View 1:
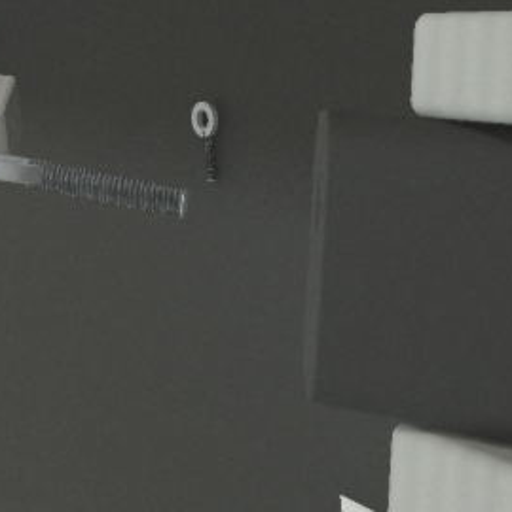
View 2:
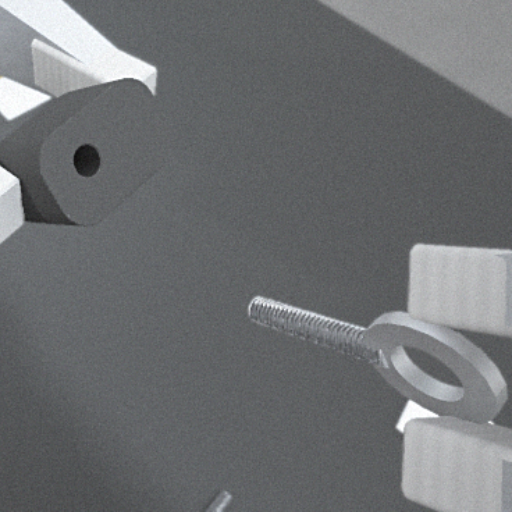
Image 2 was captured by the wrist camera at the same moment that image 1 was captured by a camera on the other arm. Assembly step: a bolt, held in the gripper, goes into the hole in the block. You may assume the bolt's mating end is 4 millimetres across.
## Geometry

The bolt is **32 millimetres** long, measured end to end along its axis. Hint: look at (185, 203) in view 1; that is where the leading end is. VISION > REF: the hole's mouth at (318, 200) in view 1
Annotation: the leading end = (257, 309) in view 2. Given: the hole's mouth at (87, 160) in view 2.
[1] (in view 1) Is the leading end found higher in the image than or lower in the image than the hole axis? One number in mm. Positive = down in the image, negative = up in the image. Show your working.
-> Leading end at (185, 203), hole at (318, 200)
Gap along the axis ≈ 12.7 mm
Pushed straight in, it lands at (299, 218)
Its miss has a component of 19.2 px down in the image
Scale that way ≈ 9.64 px/mm
Offset = 19.2 / 9.64 = 2.0 mm
So: +2.0
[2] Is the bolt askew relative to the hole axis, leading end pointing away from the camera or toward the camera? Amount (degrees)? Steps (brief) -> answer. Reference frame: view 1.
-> If it were straight, the bolt would be seen about 93° from end-on
It's seen about 98° from end-on
Its rear end leans 98 - 93 = 5° away from the camera, so its leading end points toward the camera
So: Toward, 5°
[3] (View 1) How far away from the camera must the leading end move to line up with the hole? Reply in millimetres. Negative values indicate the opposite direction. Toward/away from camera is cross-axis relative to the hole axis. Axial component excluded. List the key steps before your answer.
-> View 1: leading end at (185, 203), hole at (318, 200)
View 2: leading end at (257, 309), hole at (87, 160)
Let g be the gap along the axis, d the offset away from view 1's camera, and s the offset downward in view 1
s ≈ 2.0 mm
In view 1 it looks 14.5 mm out along the axis: 1.0 g + 0.06 d = 14.5
In view 2 it looks 24.0 mm across the axis (down is positive): 0.82 d - 0.58 s = 24.0
Solving: g = 12.7 mm, d = 30.7 mm
So: -30.7
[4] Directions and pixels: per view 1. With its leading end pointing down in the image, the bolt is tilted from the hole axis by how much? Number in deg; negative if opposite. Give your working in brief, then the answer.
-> Leading end at (185, 203)
20 mm back along its center line: (31, 172)
If it were straight, that would be at (26, 183)
The difference has a component of 11.5 px up in the image
At about 7.41 px/mm, that's 11.5 / 7.41 = 1.6 mm
Its rear end leans asin(1.6 / 20) = 5° that way, so its leading end points down in the image
So: +5
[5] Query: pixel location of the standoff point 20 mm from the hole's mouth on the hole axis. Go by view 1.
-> (88, 173)
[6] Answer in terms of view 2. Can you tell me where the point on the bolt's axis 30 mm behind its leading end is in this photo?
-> (478, 382)
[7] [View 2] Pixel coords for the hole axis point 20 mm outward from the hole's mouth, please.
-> (180, 153)
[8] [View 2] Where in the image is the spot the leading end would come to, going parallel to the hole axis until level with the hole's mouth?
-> (195, 297)
